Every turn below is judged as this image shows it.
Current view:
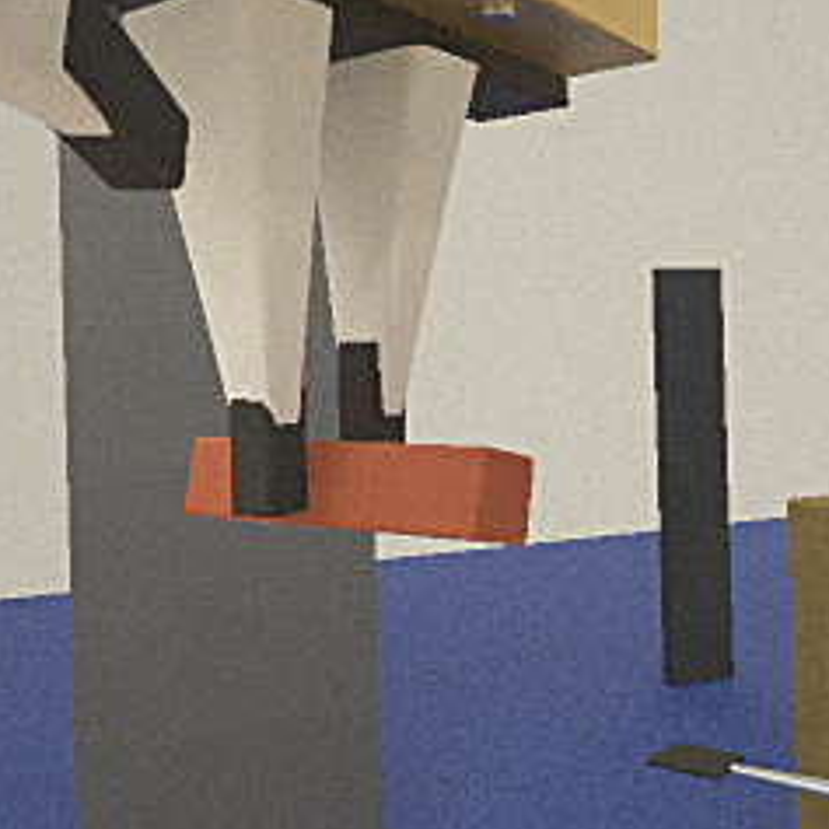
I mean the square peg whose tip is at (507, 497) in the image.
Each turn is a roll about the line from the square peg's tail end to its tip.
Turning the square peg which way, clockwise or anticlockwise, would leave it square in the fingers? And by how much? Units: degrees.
anticlockwise, 12°
